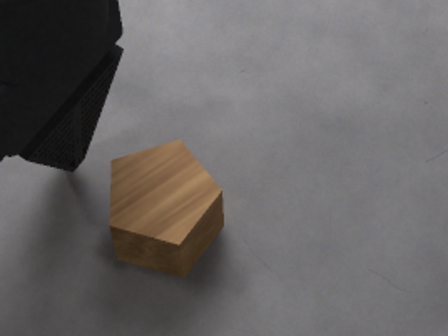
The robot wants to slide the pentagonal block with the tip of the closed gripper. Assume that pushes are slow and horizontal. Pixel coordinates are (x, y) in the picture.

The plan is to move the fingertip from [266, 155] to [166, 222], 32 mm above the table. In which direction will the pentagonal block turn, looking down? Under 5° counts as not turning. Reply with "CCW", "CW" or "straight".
CW

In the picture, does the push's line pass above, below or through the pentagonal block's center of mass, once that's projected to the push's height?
Below it

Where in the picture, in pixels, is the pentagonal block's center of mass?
[163, 209]

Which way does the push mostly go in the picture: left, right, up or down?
left
